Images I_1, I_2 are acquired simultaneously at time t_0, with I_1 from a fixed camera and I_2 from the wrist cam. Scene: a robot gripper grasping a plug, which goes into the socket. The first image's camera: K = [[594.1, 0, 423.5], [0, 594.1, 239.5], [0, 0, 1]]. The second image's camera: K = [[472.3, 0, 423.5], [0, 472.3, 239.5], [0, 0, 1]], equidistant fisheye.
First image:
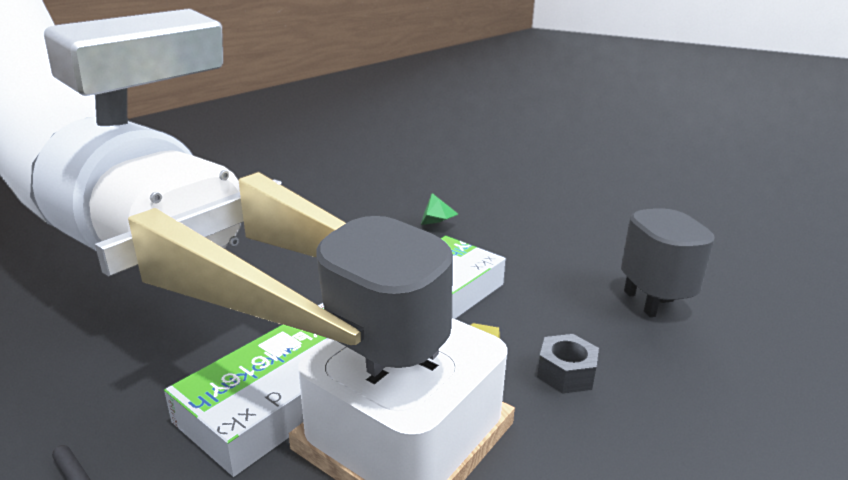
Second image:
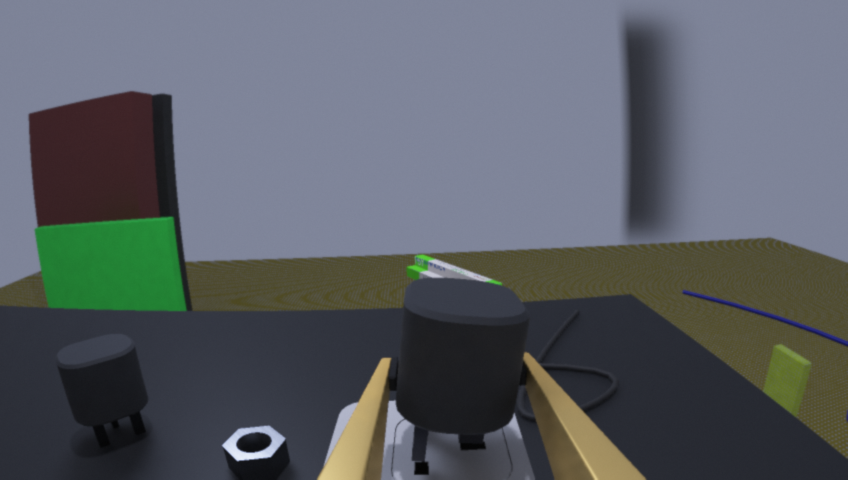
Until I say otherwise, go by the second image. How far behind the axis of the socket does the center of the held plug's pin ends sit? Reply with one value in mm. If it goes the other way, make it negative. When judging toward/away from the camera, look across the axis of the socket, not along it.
-0.5
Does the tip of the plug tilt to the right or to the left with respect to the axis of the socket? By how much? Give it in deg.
6.9 deg left
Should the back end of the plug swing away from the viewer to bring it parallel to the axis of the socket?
No
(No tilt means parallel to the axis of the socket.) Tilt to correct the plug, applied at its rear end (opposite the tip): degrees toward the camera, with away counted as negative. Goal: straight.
3.3°
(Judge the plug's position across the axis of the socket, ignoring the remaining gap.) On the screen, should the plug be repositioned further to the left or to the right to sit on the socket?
It should be repositioned further to the right.
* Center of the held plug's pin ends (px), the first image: [390, 356]
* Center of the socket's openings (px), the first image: [390, 365]
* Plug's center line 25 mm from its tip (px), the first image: [387, 306]
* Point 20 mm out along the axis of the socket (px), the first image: [389, 322]
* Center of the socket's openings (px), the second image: [450, 447]
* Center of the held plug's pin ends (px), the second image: [447, 439]
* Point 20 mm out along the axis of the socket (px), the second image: [449, 396]
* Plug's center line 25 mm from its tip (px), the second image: [456, 372]
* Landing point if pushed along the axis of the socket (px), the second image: [447, 448]
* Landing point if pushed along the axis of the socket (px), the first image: [390, 364]
